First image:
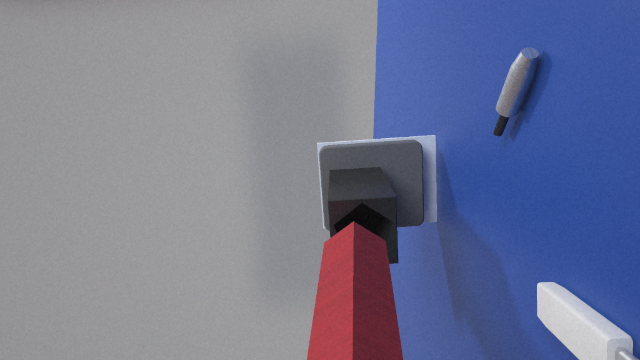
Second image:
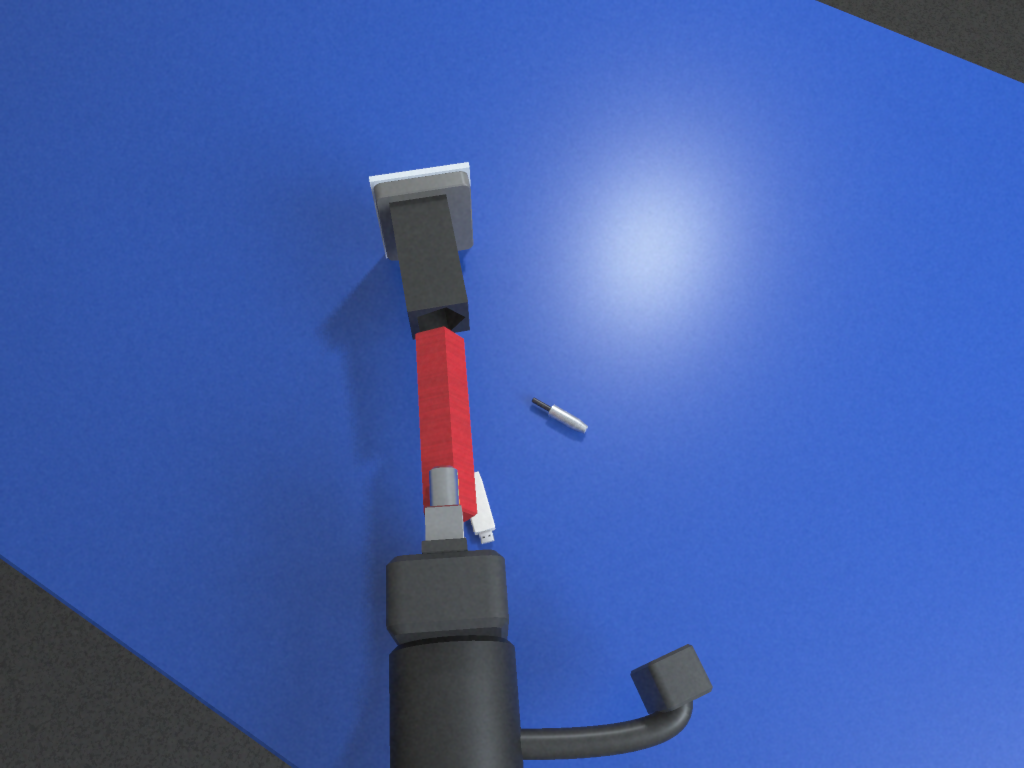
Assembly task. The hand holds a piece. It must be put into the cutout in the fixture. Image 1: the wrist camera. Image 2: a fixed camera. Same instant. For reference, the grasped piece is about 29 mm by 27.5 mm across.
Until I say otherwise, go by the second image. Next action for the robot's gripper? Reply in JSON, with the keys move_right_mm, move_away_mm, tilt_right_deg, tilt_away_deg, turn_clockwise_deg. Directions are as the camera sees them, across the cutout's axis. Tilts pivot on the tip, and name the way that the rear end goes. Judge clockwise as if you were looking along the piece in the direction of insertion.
{"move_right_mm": 3.0, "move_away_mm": 5.1, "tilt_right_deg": 6, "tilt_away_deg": 3, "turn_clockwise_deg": 0}
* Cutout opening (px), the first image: (363, 232)
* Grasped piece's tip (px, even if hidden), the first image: (355, 249)
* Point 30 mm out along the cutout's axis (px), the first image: (367, 255)
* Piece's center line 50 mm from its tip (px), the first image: (355, 312)
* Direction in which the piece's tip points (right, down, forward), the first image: [0.08, -0.32, 0.94]
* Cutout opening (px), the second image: (439, 321)
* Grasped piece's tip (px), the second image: (437, 338)
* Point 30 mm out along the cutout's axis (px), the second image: (447, 365)
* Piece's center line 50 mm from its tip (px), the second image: (442, 415)
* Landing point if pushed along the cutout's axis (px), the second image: (434, 318)
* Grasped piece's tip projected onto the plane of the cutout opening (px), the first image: (354, 238)
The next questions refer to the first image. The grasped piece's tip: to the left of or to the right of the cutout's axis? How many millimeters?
Left, 5.3 mm
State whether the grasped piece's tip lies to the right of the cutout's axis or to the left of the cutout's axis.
Left
